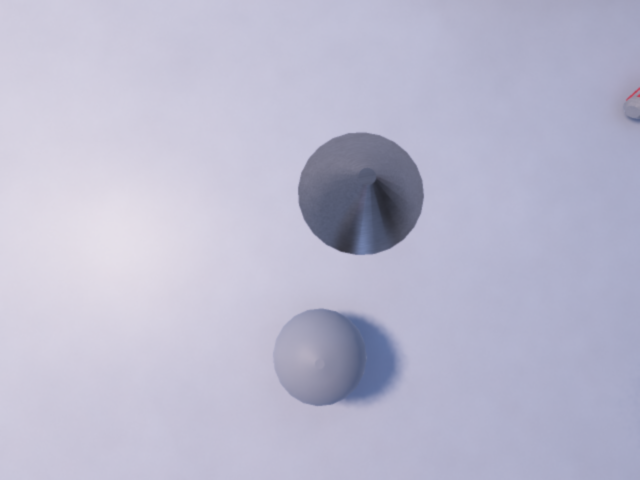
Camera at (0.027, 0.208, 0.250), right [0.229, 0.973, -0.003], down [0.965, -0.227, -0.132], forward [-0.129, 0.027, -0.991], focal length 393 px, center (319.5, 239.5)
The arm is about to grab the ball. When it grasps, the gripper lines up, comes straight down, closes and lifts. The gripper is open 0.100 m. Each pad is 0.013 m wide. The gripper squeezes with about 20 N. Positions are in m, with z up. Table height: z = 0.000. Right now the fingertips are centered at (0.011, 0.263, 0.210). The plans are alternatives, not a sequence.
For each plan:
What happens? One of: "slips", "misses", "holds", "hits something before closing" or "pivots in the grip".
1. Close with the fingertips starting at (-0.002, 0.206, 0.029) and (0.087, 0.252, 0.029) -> misses
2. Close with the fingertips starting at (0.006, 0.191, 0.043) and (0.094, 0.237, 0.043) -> slips
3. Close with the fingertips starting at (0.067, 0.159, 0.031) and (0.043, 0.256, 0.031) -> holds
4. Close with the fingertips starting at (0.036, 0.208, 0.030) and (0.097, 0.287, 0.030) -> hits something before closing
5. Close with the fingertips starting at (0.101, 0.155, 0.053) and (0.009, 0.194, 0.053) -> misses
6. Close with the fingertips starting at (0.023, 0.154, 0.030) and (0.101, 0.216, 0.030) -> holds
